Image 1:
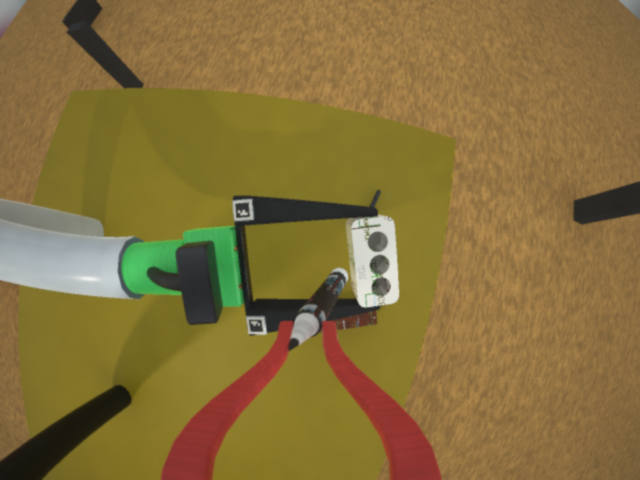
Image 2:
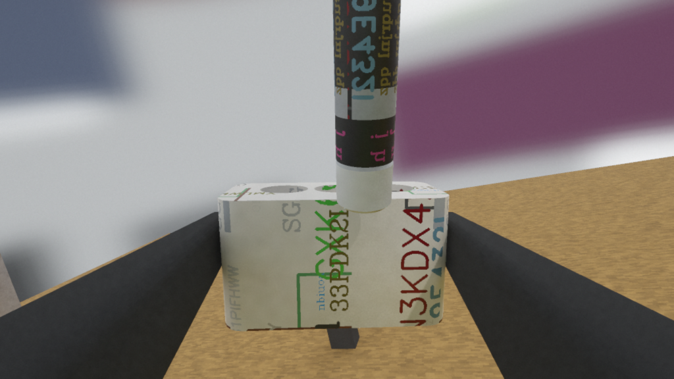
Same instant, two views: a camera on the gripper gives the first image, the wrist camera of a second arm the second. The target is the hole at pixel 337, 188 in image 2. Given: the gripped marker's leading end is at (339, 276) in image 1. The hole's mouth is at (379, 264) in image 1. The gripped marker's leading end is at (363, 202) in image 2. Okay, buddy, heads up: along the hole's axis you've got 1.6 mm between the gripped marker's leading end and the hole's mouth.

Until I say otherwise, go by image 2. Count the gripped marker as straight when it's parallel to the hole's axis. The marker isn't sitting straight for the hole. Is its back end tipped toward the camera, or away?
Toward

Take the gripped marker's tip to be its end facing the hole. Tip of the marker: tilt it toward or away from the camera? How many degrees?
Toward, 14°

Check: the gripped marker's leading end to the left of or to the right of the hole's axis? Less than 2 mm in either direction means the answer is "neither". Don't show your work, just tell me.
Right

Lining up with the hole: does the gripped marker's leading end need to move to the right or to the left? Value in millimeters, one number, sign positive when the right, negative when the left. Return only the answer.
-7.8

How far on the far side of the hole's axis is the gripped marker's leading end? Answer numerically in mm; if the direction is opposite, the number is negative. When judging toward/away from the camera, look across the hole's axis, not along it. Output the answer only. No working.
-32.8

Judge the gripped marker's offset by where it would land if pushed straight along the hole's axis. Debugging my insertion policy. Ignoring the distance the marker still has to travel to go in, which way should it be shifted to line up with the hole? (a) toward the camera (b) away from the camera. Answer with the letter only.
b

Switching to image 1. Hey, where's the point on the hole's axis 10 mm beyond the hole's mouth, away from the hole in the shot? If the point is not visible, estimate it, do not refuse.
(382, 267)

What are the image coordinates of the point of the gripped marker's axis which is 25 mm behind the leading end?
(333, 285)

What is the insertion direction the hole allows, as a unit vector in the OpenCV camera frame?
[-0.01, -0.13, 0.99]

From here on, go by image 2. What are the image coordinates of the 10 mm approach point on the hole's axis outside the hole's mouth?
(337, 160)

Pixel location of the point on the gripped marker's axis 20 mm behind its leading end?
(364, 126)

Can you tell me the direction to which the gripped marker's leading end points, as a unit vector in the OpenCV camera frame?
[0.02, 0.91, 0.41]

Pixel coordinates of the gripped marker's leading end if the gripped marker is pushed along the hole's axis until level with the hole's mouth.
(363, 208)

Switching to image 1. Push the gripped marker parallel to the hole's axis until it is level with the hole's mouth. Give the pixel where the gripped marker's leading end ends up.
(339, 275)
